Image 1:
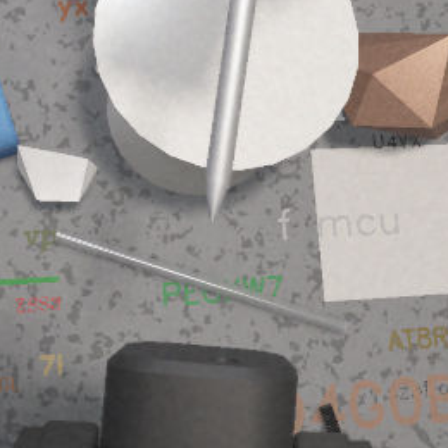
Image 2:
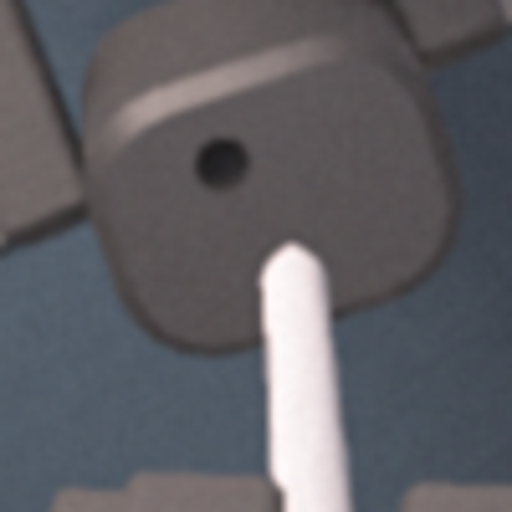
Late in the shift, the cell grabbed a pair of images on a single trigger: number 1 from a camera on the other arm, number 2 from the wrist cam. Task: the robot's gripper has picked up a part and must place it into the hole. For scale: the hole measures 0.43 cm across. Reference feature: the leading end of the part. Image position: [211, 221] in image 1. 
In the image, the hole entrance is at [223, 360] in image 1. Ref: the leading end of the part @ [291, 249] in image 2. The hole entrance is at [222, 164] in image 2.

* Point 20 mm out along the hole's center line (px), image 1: [234, 219]
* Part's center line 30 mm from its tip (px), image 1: [240, 19]
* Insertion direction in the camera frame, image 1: [-0.08, 0.99, -0.08]
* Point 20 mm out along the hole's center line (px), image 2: [242, 255]
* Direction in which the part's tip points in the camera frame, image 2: [-0.06, -0.15, 0.99]
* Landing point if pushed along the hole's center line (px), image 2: [267, 160]
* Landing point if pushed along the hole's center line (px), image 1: [201, 357]

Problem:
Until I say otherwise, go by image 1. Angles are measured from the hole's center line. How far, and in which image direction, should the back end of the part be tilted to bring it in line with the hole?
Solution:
4° to the left

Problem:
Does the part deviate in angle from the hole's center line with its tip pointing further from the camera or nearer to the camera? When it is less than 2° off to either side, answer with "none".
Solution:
none

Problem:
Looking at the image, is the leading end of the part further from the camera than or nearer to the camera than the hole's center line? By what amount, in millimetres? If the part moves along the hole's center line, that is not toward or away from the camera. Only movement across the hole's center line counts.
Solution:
Further, 1.1 mm

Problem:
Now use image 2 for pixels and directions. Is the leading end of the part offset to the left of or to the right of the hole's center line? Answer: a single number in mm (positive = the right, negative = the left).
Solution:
3.3

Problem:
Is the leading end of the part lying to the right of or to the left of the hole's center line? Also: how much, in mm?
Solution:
Right, 3.3 mm
